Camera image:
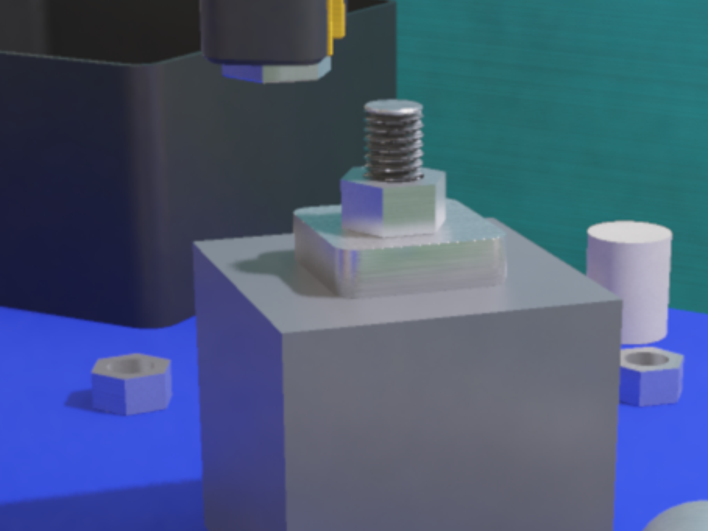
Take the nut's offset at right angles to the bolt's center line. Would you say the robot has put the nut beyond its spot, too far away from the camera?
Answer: Yes

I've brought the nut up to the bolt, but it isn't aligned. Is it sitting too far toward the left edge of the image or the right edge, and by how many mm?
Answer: The left edge, 22.9 mm
